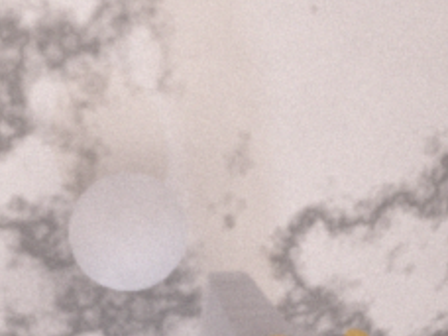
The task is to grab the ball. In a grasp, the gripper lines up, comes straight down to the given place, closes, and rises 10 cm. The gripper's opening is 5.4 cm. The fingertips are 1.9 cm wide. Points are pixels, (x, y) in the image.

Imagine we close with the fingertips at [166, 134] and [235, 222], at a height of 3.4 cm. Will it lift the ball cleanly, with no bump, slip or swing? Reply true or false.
false
